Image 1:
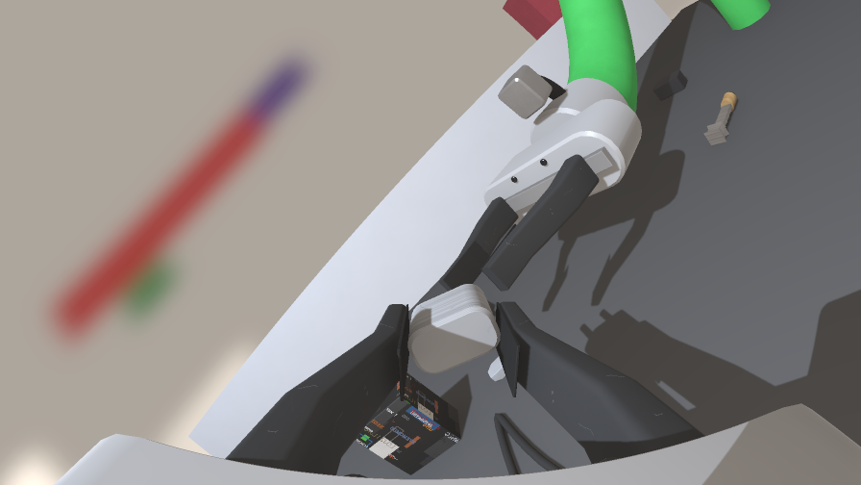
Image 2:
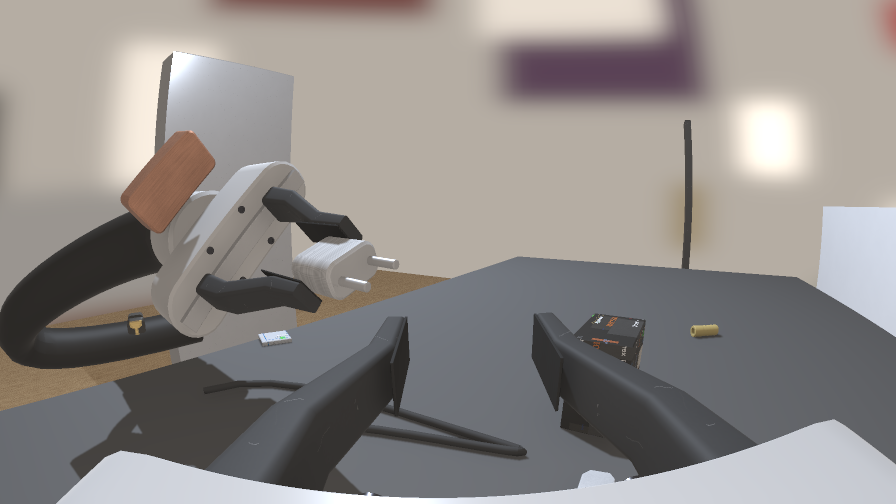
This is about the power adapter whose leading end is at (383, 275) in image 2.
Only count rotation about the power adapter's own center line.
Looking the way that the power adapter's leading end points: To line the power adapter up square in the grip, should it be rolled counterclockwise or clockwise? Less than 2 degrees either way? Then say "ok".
clockwise

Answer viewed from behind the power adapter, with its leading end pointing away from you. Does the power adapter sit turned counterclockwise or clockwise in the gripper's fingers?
counterclockwise

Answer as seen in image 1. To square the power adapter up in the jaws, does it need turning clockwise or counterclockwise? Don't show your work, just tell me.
clockwise
